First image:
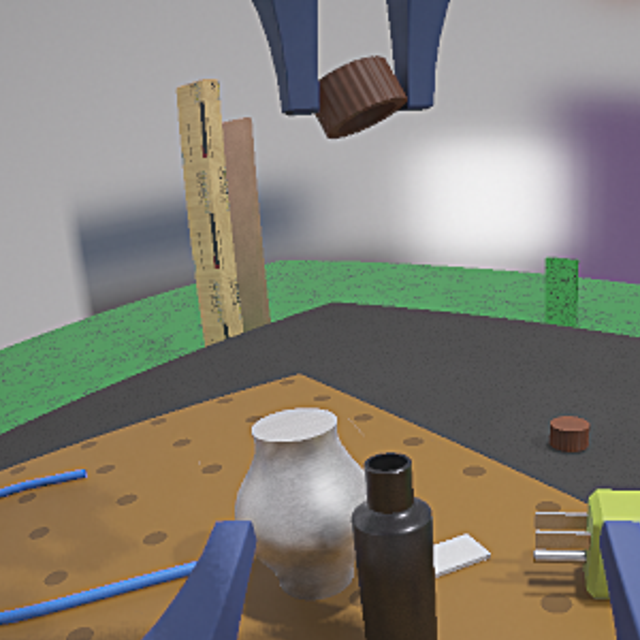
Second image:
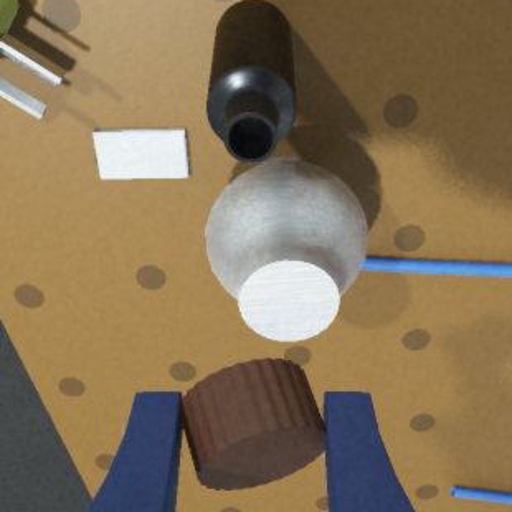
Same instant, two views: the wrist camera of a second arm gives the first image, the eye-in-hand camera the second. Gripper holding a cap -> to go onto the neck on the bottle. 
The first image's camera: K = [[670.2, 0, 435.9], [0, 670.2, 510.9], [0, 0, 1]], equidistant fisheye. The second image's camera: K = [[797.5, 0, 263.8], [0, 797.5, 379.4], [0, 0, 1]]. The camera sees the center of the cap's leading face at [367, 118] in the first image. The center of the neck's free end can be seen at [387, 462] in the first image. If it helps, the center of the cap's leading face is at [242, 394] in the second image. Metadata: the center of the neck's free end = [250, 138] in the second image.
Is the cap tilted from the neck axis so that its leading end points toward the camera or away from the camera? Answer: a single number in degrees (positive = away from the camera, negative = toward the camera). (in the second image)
-19
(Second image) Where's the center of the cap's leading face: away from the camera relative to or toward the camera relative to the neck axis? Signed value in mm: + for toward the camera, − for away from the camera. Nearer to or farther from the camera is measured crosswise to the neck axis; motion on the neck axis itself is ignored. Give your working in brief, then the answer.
The second image: leading end at [242, 394], neck at [250, 138]
The first image: leading end at [367, 118], neck at [387, 462]
Let g be the gap along the axis, d the offset away from the second image's camera, and s the offset to the right in the second image
s ≈ -0.1 mm
In the second image it looks 38.2 mm out along the axis: 0.43 g + 0.9 d = 38.2
In the first image it looks 80.2 mm out along the axis: 0.9 g + 0.4 d - 0.16 s = 80.2
Solving: g = 89.2 mm, d = -0.2 mm
=> 0.2
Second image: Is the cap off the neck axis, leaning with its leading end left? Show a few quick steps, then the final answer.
Leading end at [242, 394]
10 mm back along its center line: [261, 451]
If it were straight, that would be at [241, 441]
The difference has a component of 20.4 px right
At about 6.74 px/mm, that's 20.4 / 6.74 = 3.0 mm
Its rear end leans asin(3.0 / 10) = 17° that way, so its leading end points left
=> Yes
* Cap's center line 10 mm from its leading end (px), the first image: [348, 83]
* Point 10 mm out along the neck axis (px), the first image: [385, 428]
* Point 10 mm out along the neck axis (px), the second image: [250, 158]
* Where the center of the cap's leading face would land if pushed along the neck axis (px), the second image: [250, 137]
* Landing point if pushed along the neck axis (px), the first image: [388, 462]
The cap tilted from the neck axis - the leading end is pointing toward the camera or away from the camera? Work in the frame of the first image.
Toward
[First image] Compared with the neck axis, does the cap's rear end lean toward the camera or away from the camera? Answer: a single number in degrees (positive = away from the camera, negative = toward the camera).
11
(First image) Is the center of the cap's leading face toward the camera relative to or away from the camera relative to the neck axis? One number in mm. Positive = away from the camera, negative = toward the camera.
-0.3
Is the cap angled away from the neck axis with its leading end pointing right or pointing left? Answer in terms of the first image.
Right
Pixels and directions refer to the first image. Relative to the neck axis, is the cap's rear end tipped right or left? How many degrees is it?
23 degrees left
